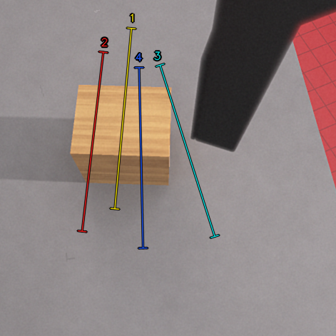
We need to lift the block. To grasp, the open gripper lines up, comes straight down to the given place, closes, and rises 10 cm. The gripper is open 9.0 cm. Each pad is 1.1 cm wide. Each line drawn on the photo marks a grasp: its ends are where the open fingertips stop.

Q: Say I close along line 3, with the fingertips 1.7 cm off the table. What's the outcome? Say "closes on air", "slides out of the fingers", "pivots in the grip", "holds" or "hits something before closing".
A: slides out of the fingers
